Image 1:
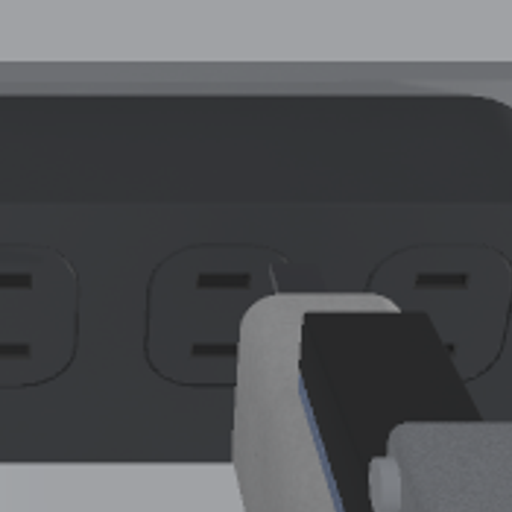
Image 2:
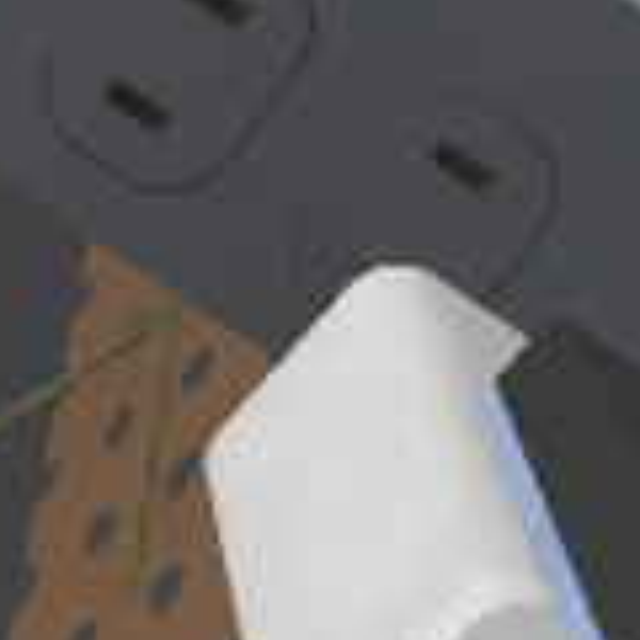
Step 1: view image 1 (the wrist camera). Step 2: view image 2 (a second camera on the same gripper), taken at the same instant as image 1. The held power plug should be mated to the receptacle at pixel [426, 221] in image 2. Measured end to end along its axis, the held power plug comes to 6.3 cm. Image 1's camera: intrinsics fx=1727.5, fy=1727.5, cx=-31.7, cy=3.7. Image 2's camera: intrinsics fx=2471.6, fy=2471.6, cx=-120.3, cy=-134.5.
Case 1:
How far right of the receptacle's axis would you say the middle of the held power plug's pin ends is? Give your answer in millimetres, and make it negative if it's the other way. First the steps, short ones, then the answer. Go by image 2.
Tip at [333, 298], receptacle at [426, 221]
Gap along the axis ≈ 9.4 mm
Pushed straight in, it lands at [308, 259]
Its miss has a component of 116.2 px left
Scale that way ≈ 10.0 px/mm
Offset = 116.2 / 10.0 = 11.6 mm
Answer: -11.6
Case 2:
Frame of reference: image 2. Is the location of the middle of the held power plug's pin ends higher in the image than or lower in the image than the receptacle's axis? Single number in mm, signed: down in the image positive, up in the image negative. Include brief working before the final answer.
Tip at [333, 298], receptacle at [426, 221]
Gap along the axis ≈ 9.4 mm
Pushed straight in, it lands at [308, 259]
Its miss has a component of 33.8 px down in the image
Scale that way ≈ 9.54 px/mm
Offset = 33.8 / 9.54 = 3.5 mm
Answer: 3.5
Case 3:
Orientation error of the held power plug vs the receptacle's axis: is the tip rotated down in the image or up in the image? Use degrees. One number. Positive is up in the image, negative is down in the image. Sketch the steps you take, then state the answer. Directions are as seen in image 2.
Tip at [333, 298]
30 mm back along its center line: [395, 488]
If it were straight, that would be at [429, 447]
The difference has a component of 41.2 px down in the image
At about 11.02 px/mm, that's 41.2 / 11.02 = 3.7 mm
Its rear end leans asin(3.7 / 30) = 7° that way, so its tip points up in the image
Answer: 7
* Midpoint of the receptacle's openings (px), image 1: [219, 316]
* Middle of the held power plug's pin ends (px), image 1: [289, 307]
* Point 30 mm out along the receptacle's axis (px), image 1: [249, 471]
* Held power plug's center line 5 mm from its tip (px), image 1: [295, 327]
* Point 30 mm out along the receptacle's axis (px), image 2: [530, 353]
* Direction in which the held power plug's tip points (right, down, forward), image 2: [0.00, -0.36, 0.93]
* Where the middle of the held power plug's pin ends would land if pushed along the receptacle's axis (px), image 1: [278, 263]
